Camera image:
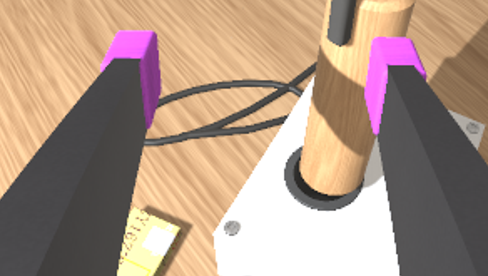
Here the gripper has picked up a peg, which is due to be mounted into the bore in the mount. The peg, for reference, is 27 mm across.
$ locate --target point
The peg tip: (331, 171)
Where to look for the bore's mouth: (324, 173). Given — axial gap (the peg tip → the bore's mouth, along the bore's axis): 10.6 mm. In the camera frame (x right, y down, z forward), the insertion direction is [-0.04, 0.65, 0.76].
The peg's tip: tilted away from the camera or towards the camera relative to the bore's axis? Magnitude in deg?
Towards, 6°

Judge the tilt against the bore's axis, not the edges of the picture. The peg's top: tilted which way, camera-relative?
Away from the camera.

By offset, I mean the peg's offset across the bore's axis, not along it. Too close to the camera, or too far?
Too close.
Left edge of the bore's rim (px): (294, 167)
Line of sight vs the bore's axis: 32°
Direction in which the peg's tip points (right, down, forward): [-0.07, 0.72, 0.69]
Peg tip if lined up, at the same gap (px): (327, 160)
